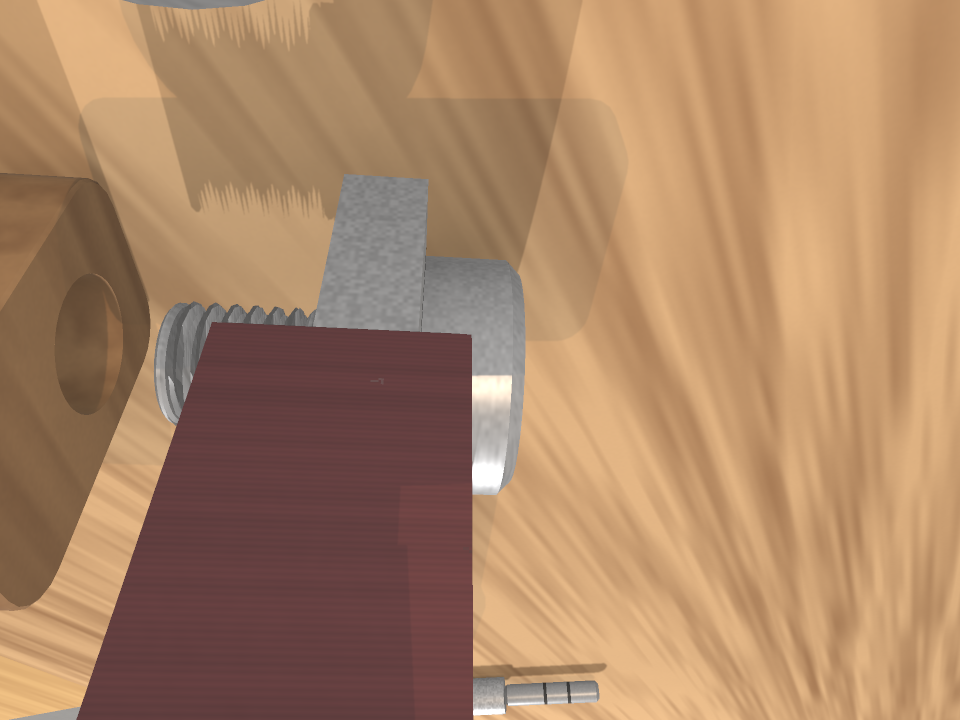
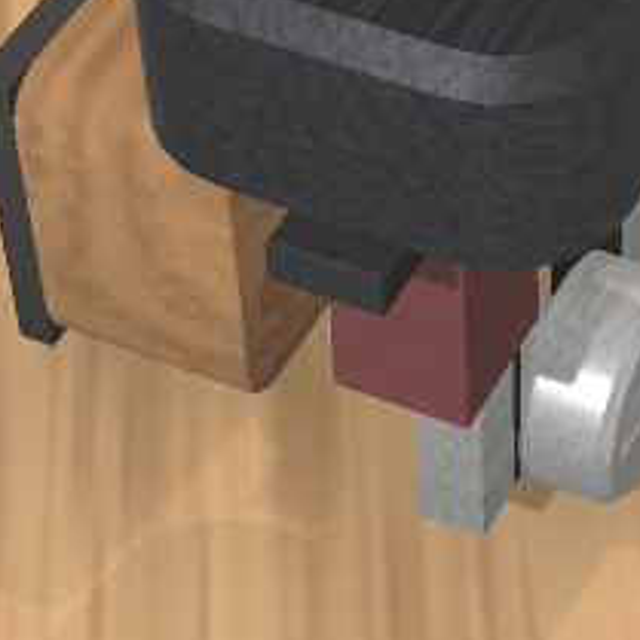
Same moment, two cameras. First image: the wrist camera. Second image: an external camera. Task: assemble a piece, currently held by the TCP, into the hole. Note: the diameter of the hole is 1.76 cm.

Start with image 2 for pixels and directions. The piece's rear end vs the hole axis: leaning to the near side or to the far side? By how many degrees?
0°
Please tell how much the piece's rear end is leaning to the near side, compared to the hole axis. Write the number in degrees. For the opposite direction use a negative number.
0
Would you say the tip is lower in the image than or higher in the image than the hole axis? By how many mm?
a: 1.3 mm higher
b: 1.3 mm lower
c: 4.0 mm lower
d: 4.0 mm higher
b
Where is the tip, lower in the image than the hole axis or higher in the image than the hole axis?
Lower
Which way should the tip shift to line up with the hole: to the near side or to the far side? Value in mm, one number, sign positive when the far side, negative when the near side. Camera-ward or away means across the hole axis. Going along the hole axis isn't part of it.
1.8
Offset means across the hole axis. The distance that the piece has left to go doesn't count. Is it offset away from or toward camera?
Toward
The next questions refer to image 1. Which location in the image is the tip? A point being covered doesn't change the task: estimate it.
[176, 362]
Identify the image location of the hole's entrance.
[92, 344]
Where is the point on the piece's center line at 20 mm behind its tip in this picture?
[335, 369]
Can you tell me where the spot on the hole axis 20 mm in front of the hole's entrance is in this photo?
[255, 351]
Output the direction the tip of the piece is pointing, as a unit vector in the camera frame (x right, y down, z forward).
[-1.00, -0.05, -0.07]
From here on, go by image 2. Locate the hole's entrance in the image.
[292, 262]
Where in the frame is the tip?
[351, 292]
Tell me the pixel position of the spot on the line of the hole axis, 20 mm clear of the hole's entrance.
[428, 307]
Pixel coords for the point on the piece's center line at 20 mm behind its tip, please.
[490, 339]
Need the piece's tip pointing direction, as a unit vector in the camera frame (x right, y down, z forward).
[-0.90, -0.30, 0.30]
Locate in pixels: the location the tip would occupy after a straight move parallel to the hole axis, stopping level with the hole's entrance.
[284, 270]
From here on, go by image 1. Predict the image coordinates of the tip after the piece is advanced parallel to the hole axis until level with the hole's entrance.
[96, 359]
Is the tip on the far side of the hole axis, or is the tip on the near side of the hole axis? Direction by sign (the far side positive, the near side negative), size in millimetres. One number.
1.3
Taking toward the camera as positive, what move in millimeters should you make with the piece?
1.3 mm
